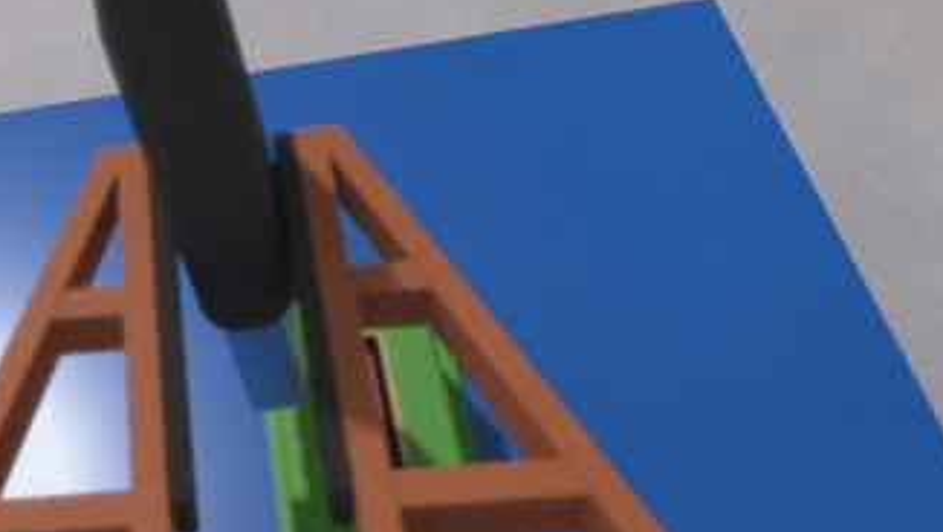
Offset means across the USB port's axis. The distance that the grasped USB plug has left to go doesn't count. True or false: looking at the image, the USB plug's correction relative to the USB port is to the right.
True
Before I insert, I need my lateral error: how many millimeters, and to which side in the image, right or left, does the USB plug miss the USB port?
5.8 mm, left
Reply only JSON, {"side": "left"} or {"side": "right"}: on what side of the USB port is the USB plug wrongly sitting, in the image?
{"side": "left"}
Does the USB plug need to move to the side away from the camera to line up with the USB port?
No
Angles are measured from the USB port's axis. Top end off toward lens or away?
away
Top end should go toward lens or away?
toward
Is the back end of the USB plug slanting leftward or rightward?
It slants leftward.
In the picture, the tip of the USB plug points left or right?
right
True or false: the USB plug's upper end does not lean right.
true
